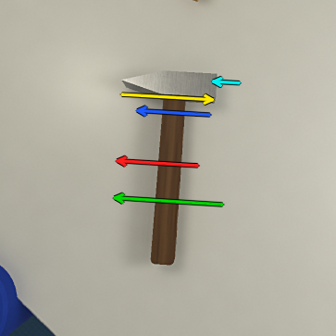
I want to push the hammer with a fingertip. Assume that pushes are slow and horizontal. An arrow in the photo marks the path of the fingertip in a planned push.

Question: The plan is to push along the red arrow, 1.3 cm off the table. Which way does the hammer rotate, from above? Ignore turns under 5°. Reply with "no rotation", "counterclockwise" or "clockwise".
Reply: clockwise
